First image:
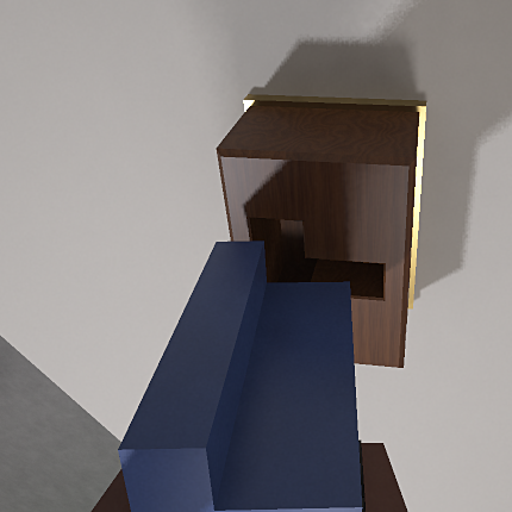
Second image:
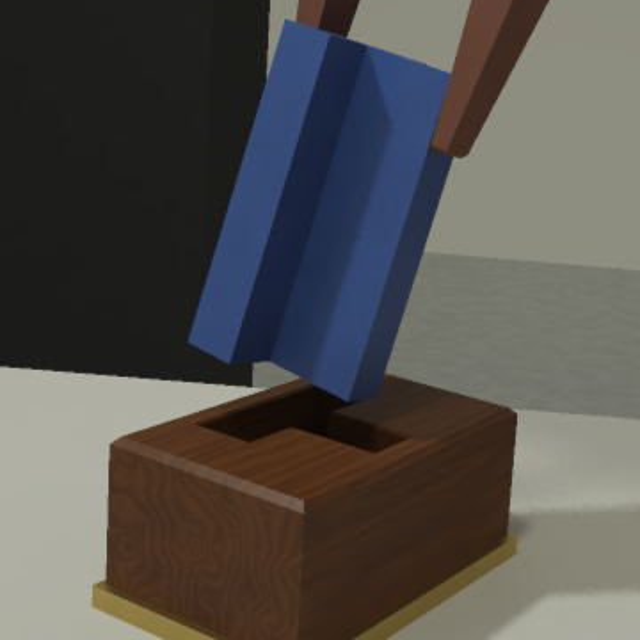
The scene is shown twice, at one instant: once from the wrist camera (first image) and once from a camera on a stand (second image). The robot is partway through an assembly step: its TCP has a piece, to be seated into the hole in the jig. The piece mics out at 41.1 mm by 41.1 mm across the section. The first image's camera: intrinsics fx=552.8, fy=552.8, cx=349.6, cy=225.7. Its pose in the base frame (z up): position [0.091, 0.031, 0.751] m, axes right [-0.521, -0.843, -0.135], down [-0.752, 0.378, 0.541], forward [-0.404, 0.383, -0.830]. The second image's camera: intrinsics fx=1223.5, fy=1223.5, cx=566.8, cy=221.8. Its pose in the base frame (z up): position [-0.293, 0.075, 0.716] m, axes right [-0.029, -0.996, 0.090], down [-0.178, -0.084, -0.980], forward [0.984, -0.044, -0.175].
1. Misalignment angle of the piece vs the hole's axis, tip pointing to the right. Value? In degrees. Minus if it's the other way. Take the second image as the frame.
-14
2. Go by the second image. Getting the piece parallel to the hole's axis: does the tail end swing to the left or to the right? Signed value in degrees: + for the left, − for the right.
+14
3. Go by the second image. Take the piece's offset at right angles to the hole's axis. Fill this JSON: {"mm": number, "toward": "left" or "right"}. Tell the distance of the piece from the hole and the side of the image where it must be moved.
{"mm": 6.3, "toward": "right"}
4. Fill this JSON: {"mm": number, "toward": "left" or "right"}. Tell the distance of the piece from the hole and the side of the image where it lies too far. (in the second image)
{"mm": 6.3, "toward": "left"}
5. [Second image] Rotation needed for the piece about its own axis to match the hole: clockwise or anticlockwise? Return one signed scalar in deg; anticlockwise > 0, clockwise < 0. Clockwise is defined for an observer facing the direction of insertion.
0
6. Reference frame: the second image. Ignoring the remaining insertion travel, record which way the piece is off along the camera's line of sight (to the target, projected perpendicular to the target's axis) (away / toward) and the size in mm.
Away, 5.5 mm
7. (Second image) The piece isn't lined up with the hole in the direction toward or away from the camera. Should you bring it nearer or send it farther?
Nearer
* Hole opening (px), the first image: [318, 277]
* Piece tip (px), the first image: [286, 298]
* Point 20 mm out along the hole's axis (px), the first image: [307, 317]
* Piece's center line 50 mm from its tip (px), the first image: [269, 405]
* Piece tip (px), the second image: [301, 369]
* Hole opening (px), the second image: [323, 422]
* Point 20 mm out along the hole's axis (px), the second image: [328, 347]
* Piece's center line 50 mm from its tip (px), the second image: [359, 184]
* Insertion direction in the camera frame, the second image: [-0.09, 0.98, 0.18]
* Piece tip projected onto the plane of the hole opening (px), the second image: [299, 414]
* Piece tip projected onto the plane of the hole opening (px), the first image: [294, 275]
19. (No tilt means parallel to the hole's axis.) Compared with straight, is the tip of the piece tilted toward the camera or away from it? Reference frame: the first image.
The tip is tilted 12° away from the camera.
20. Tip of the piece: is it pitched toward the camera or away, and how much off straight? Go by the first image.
Away, 12°
